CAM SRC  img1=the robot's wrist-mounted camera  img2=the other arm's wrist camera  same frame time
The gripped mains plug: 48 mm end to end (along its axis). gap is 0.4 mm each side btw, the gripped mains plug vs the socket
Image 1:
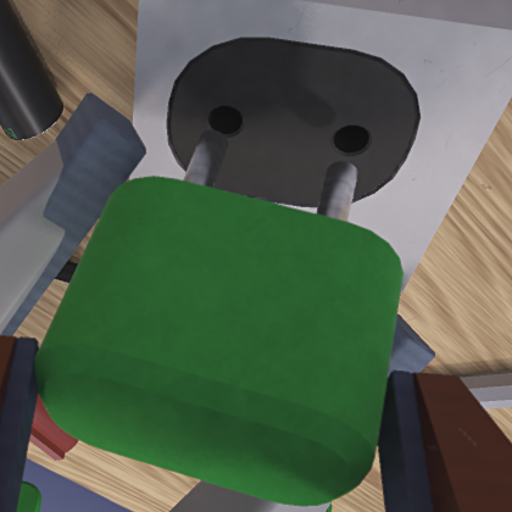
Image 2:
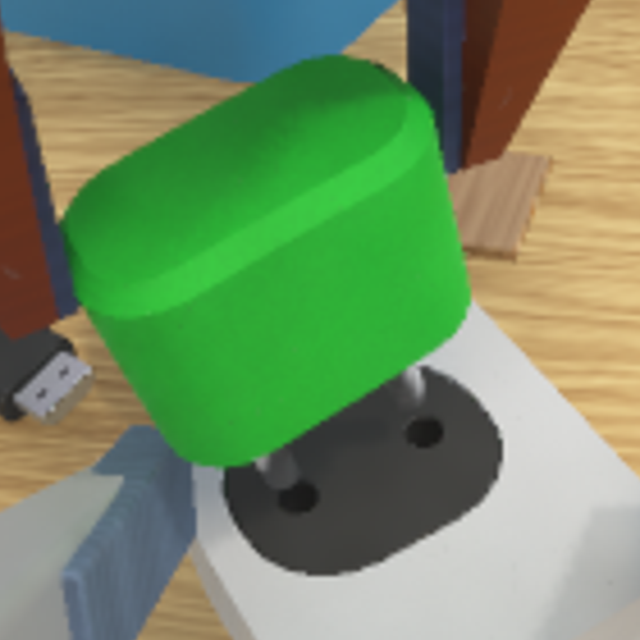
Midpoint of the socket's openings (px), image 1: (287, 131)
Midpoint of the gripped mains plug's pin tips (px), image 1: (277, 155)
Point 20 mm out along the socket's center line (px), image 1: (279, 228)
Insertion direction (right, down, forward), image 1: [0.17, -0.82, 0.55]
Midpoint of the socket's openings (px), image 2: (361, 462)
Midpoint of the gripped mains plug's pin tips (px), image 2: (347, 437)
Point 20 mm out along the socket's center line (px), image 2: (342, 359)
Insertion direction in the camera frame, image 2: [0.02, 0.66, 0.75]
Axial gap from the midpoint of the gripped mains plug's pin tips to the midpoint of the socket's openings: 5.9 mm
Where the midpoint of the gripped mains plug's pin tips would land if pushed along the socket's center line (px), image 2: (352, 465)
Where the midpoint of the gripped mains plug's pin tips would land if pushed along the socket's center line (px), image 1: (280, 128)

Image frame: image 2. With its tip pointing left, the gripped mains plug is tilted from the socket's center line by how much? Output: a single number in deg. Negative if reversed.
-7

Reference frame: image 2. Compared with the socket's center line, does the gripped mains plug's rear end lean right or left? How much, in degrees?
Left, 7°

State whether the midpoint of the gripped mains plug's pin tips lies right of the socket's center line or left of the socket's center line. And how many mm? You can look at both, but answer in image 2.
Left, 1.2 mm

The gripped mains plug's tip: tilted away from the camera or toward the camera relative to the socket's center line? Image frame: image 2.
Away

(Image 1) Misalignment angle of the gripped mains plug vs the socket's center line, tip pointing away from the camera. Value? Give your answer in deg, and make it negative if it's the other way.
0
